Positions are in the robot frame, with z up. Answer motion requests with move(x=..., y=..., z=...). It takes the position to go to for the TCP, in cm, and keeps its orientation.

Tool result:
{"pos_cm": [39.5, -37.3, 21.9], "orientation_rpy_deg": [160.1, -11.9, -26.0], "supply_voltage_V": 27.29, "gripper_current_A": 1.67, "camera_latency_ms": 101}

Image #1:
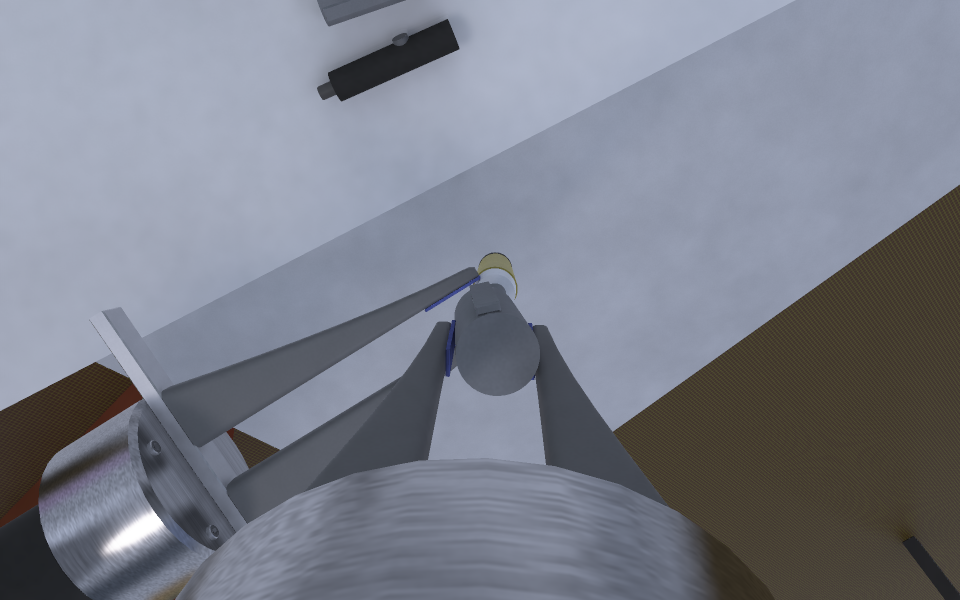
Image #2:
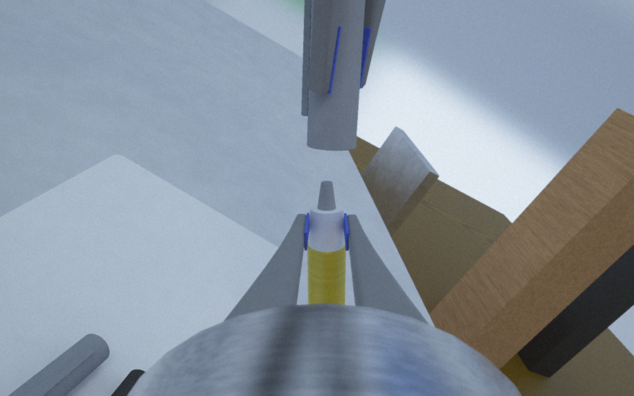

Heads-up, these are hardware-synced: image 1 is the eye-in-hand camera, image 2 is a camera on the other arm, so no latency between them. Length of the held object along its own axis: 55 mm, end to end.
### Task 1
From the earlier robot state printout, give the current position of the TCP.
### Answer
[39.5, -37.3, 21.9]
